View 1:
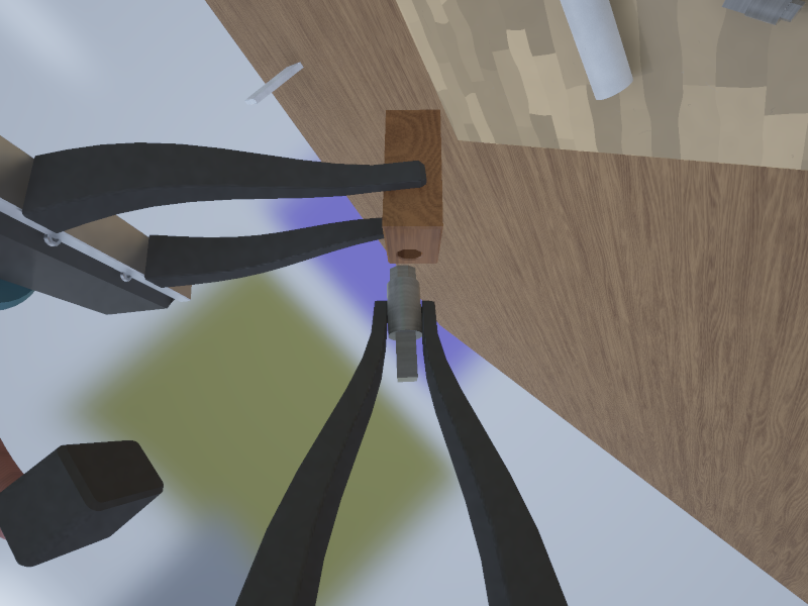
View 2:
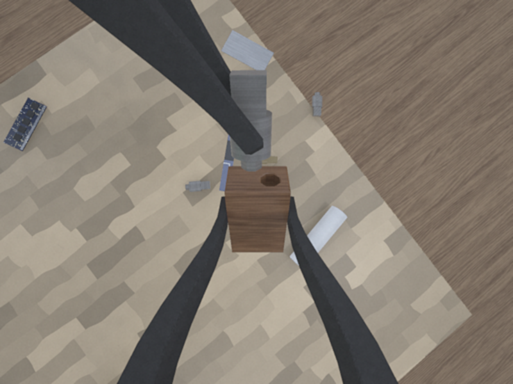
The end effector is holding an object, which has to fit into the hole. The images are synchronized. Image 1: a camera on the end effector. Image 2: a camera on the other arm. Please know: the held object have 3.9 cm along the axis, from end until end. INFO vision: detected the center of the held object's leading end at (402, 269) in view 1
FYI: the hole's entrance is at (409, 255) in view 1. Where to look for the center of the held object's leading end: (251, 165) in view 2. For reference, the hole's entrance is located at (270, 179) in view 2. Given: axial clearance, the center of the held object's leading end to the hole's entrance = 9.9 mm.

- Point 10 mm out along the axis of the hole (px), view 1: (409, 278)
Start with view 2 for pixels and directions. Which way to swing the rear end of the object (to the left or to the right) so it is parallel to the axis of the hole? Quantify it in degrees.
0.7 degrees right
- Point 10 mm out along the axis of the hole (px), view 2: (271, 162)
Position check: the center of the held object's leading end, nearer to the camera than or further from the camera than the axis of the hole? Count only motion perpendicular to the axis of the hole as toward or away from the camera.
Nearer
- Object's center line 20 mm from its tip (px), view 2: (250, 124)
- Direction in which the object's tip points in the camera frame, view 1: [-0.04, -0.95, 0.31]
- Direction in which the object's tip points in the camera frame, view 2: [0.01, 0.77, 0.63]
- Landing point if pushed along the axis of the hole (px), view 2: (252, 182)
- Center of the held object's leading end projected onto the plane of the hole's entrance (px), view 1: (402, 245)
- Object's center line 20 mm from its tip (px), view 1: (404, 323)
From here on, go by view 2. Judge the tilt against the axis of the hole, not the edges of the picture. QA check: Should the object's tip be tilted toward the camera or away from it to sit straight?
The tip should be tilted 3.0° away from the camera.
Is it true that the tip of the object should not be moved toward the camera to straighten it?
Yes
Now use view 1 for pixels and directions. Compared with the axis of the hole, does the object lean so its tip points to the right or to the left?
Left
